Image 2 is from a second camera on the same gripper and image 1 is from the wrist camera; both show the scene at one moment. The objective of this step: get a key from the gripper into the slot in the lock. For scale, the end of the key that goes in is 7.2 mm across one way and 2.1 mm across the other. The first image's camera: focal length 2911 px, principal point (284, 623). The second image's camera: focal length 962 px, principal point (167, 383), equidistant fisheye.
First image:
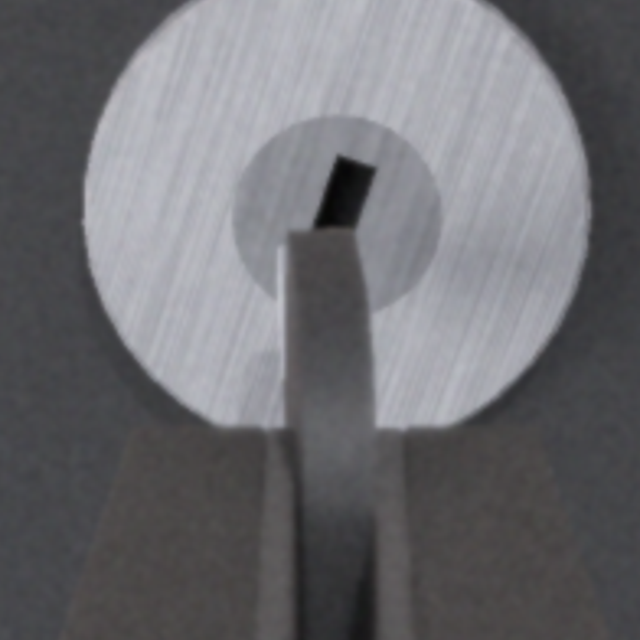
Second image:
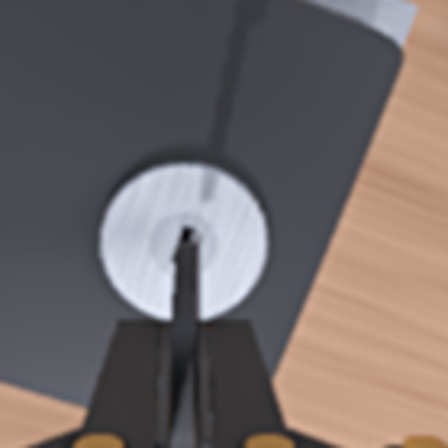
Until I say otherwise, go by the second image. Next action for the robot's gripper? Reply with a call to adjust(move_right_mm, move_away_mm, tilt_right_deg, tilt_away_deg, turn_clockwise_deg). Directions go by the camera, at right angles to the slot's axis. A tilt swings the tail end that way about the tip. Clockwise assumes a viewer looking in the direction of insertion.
adjust(-2.6, 2.9, 2, -2, 19)

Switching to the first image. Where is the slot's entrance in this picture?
(337, 218)

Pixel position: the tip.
(294, 290)

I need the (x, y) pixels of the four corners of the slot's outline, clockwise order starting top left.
(336, 153), (377, 167), (337, 282), (296, 269)

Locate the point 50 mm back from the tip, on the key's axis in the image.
(331, 585)

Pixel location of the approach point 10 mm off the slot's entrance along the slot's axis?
(338, 264)

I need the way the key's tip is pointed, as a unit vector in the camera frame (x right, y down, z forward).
[-0.03, -0.37, 0.93]

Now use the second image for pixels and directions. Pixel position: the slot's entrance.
(183, 245)

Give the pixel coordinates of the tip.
(197, 240)

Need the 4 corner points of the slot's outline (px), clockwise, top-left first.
(183, 224), (197, 229), (183, 265), (170, 261)

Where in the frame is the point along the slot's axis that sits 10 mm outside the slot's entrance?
(183, 262)

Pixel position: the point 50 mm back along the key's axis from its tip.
(185, 365)

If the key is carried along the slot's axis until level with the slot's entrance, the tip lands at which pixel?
(197, 231)

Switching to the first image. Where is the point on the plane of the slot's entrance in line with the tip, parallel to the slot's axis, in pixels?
(294, 262)

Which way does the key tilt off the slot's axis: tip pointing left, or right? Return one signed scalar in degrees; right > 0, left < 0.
-2
